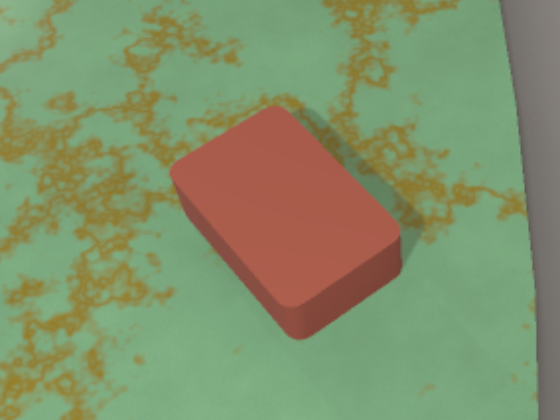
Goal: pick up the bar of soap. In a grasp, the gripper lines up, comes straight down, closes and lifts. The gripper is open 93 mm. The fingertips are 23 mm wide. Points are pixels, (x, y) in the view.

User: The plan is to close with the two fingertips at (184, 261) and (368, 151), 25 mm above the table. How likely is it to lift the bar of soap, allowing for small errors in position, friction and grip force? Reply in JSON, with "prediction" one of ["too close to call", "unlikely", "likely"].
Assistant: {"prediction": "too close to call"}
